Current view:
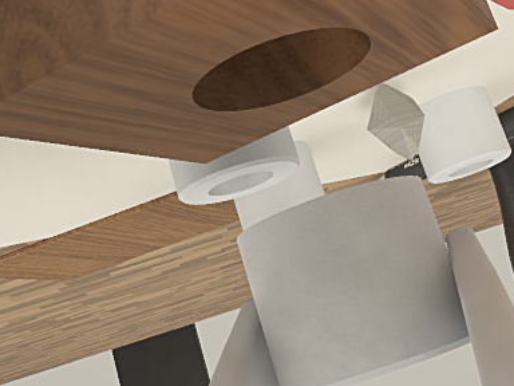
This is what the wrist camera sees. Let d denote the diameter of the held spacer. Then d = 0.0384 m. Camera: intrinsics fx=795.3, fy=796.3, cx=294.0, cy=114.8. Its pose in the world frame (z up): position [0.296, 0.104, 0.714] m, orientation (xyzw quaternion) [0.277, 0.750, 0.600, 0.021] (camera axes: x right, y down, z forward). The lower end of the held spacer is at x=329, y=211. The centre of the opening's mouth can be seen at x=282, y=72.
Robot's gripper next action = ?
It's lined up and straight, so slide it straight in.

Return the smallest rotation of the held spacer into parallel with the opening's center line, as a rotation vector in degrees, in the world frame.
[0, 0, 0]
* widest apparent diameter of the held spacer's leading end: 193 px
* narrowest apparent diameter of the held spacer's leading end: 31 px
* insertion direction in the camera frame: [-0.30, -0.91, 0.28]
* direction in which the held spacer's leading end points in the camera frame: [-0.30, -0.91, 0.28]
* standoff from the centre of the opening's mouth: 30.7 mm
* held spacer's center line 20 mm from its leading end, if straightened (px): x=362, y=310
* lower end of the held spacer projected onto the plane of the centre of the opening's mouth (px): x=283, y=72
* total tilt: 0°
